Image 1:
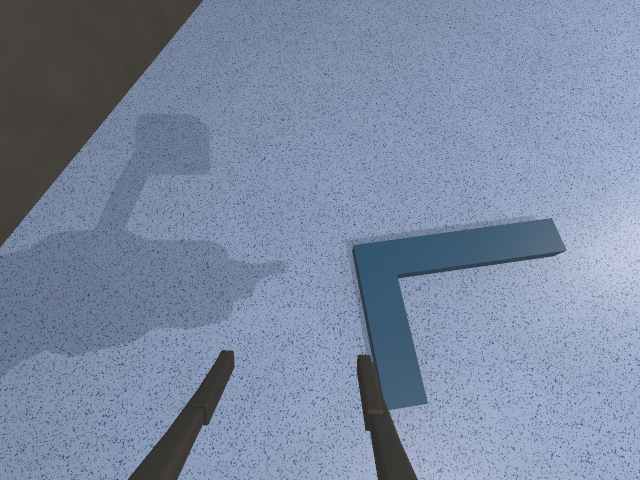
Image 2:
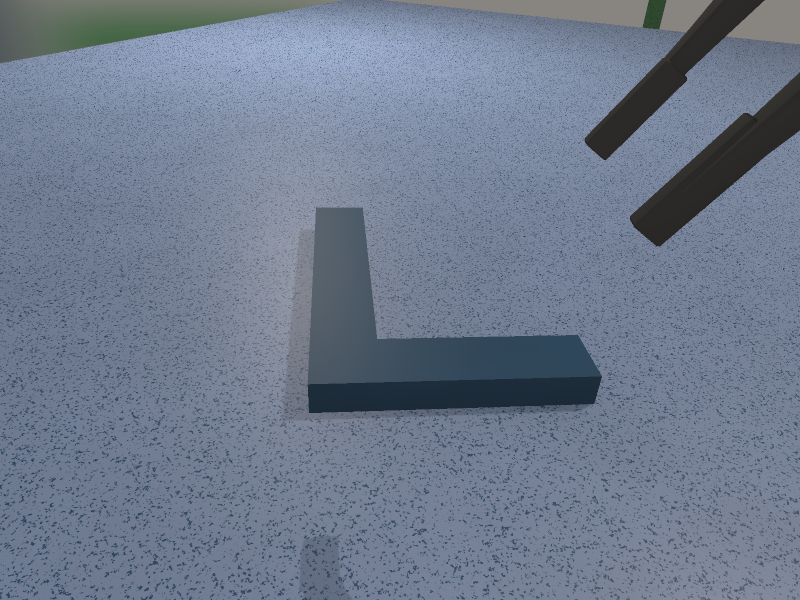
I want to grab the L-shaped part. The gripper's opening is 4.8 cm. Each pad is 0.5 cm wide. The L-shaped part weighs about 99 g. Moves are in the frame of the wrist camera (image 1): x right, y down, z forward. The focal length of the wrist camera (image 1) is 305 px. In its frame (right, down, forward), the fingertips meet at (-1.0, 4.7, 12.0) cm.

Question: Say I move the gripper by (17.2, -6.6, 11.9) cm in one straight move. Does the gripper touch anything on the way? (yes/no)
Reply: no

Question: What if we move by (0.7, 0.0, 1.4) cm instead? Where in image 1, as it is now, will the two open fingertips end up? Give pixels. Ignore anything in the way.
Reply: (260, 346) and (369, 349)

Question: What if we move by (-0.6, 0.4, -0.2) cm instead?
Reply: (217, 370) and (341, 374)

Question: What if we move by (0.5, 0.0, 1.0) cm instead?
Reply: (252, 349) and (365, 353)

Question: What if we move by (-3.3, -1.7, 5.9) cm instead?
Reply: (205, 290) and (287, 292)

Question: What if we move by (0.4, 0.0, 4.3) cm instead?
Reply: (264, 327) and (354, 330)

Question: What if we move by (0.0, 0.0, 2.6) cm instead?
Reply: (250, 336) and (350, 339)

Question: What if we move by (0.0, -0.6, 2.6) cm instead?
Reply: (249, 325) and (350, 328)
